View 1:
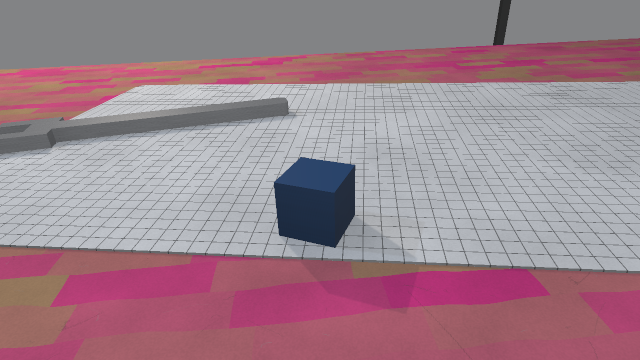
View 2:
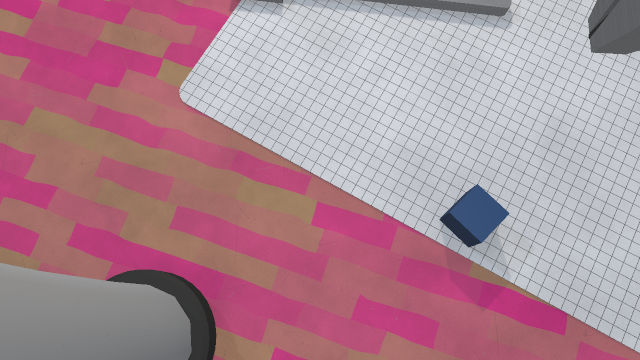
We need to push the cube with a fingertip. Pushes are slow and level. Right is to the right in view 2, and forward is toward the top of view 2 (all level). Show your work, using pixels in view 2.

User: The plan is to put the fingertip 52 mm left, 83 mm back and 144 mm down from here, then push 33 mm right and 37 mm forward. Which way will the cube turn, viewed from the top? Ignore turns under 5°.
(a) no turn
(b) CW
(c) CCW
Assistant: Center of mass: [472, 216]
Path: [410, 274] to [456, 218]
Looking along the push, its line passes 7 mm left of the center of mass.
Pushing on the left turns it clockwise.
Answer: b
